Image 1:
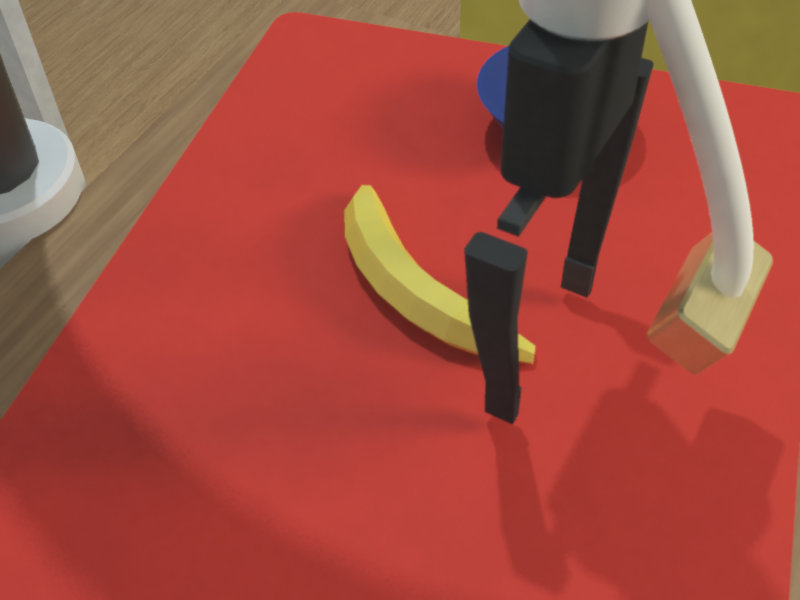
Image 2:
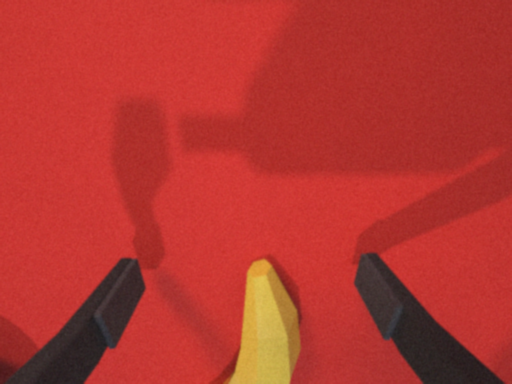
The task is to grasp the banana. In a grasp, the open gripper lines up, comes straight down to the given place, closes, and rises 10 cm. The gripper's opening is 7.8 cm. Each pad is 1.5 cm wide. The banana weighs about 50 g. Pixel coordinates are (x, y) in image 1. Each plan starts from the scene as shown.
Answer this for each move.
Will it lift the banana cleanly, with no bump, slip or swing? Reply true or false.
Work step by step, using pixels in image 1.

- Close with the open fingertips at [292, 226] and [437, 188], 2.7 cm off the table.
Way in: clear.
Between the pads: nothing. They close 0.5 cm short of it.
Answer: false

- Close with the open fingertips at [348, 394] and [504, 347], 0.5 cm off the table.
Way in: a finger hits the banana at [501, 321].
Answer: false

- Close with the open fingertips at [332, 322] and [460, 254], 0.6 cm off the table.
Way in: clear.
The fingers overlap it by 1.8 cm from their tips.
Width at the pads: 2.6 cm
Once gripped, the pads press on it head-on.
Weight: about 50 g
Center of mass: [410, 276], 0.7 cm horizontally from the middle of where it's gripped
The pads can hold that.
Answer: true

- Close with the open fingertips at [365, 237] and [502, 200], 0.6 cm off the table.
Way in: a finger hits the banana at [367, 225].
Answer: false

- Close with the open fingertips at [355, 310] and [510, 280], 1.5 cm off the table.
Way in: clear.
The fingers overlap it by 0.8 cm from their tips.
They meet a corner or a slope.
That's too steep for friction to hold.
Answer: false
